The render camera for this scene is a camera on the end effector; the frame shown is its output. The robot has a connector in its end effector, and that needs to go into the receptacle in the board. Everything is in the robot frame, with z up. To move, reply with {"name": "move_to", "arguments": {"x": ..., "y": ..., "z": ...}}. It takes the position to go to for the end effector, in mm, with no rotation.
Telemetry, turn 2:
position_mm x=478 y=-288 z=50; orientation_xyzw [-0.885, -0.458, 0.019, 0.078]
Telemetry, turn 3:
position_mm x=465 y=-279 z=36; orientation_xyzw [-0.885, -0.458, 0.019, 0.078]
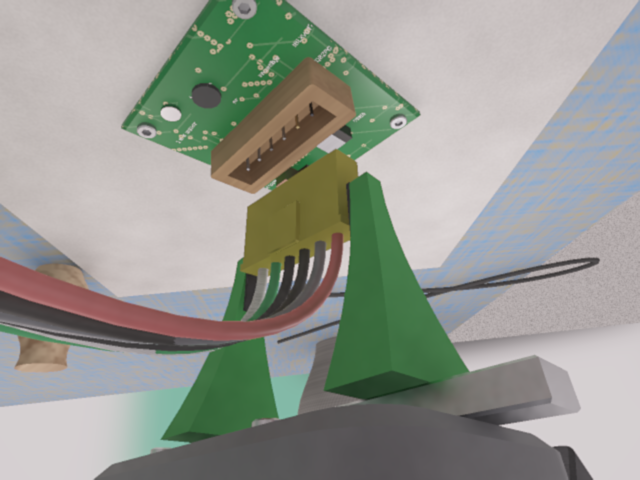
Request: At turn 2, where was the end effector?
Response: x=478 y=-288 z=50
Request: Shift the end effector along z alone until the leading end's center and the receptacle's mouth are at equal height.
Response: {"name": "move_to", "arguments": {"x": 465, "y": -279, "z": 25}}
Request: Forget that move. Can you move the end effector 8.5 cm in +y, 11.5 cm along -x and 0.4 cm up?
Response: {"name": "move_to", "arguments": {"x": 350, "y": -194, "z": 40}}
